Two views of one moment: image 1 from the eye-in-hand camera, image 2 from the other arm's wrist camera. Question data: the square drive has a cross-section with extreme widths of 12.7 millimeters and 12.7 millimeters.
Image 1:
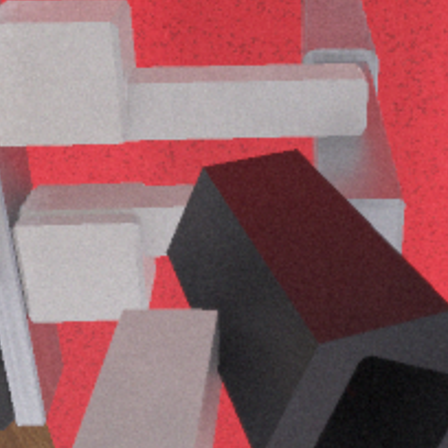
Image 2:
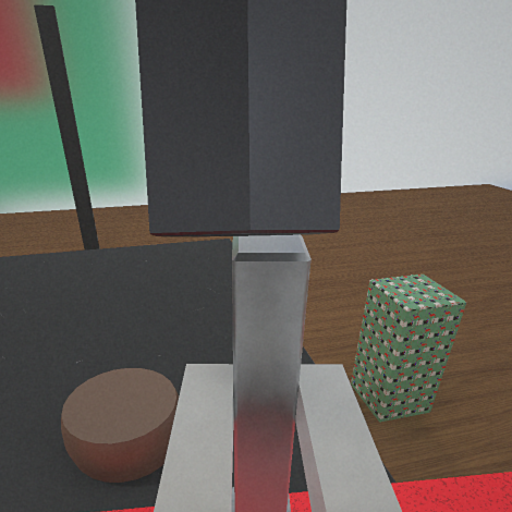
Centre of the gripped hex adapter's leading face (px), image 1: x=257, y=231
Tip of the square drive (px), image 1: x=359, y=241
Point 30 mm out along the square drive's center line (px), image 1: x=375, y=364
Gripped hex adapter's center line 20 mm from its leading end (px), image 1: x=306, y=302
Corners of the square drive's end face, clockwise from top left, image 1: x=323, y=208, x=398, y=208, x=394, y=273, x=322, y=273
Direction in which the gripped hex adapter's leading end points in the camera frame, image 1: [-0.32, -0.43, 0.84]
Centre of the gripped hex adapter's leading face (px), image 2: x=242, y=235
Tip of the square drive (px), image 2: x=269, y=241
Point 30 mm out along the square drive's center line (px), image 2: x=278, y=21
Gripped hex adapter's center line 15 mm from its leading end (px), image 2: x=240, y=111
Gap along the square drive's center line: 6.0 mm
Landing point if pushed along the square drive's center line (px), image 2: x=242, y=276
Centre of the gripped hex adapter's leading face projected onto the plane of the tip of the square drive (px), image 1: x=259, y=212
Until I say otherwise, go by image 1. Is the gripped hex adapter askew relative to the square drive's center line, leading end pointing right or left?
Left
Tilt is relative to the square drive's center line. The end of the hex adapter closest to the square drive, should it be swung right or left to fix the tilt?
It should be swung right.
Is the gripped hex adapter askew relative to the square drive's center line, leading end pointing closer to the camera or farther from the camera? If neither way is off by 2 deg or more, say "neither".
neither
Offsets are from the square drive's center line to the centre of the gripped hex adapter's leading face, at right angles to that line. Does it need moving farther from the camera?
Yes.
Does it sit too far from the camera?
No.
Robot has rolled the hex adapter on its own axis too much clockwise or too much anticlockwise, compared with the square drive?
clockwise
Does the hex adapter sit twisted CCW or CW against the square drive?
It sits twisted 26.3° CW.
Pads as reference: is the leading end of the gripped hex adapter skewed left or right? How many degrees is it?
19.4 deg left
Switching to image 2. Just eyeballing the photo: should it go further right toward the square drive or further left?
It should go further right.
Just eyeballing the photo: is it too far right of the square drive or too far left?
It's too far left.
